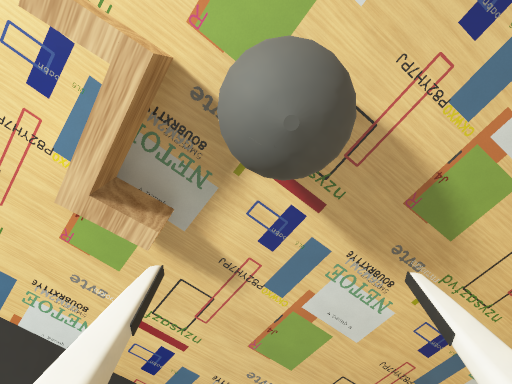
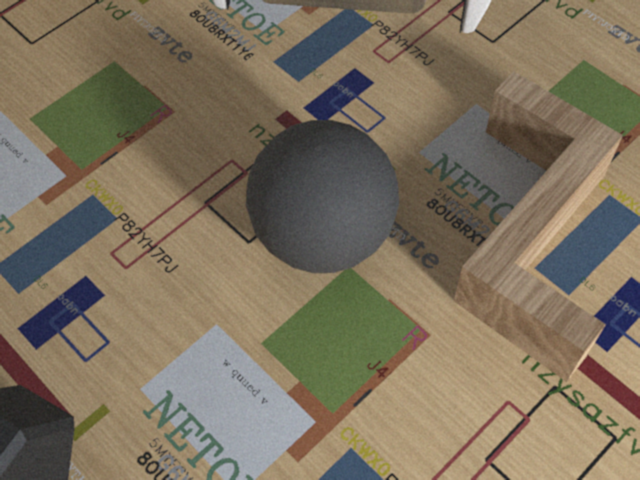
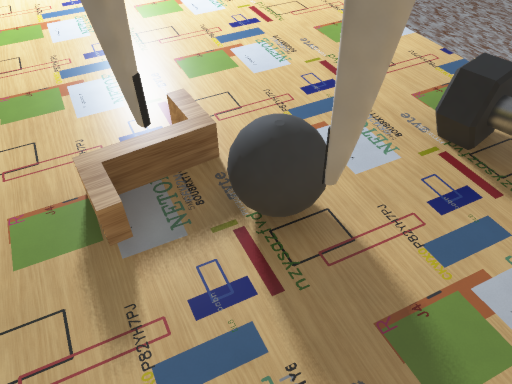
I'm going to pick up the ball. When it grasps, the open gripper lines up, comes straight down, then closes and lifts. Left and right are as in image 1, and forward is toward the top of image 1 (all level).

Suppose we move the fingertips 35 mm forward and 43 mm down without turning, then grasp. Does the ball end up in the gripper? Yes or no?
No

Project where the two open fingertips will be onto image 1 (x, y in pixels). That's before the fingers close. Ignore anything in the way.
[185, 155] and [378, 159]
